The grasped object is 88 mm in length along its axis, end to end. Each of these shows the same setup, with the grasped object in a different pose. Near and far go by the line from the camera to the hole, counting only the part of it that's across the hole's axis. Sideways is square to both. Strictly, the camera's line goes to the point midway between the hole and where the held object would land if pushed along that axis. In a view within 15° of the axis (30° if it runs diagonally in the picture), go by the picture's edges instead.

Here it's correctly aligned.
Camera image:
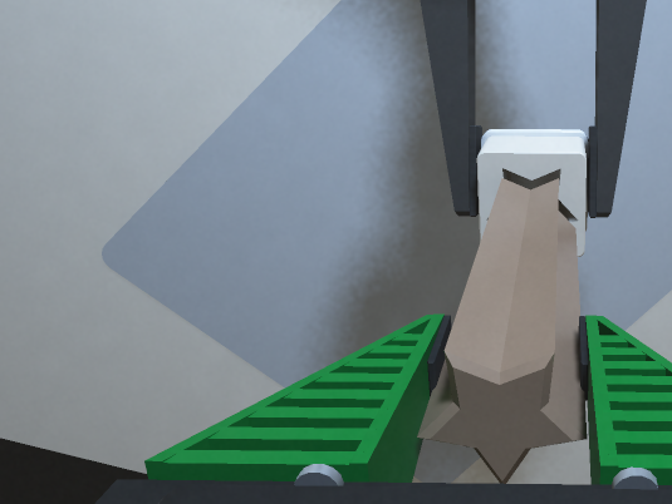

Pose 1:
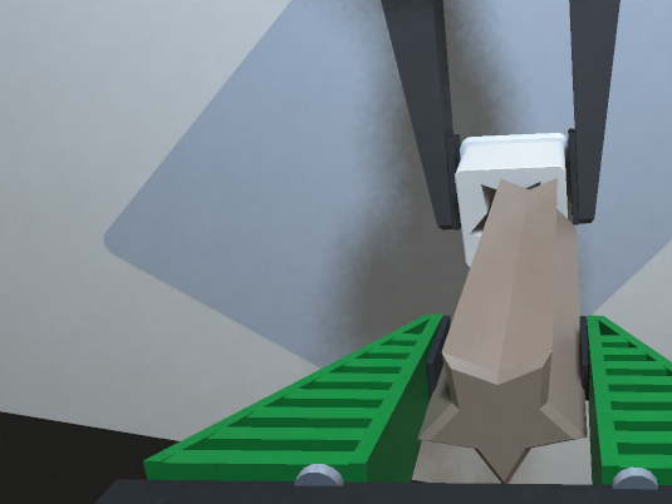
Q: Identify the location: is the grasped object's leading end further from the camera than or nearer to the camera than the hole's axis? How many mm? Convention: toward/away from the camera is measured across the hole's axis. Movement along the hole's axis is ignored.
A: Nearer, 4.6 mm
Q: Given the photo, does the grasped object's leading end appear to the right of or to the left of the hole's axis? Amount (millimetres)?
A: Right, 4.7 mm
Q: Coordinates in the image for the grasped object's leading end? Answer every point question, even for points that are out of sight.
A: [530, 213]

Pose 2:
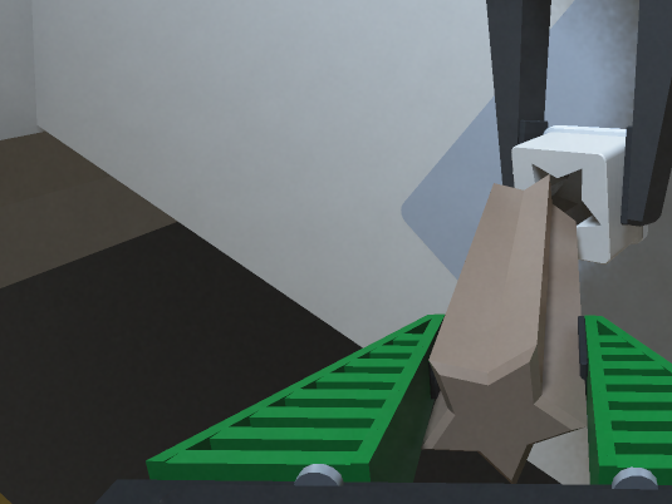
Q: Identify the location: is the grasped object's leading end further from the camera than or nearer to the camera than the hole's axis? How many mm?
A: Further, 5.2 mm
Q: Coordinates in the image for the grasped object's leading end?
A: [529, 213]
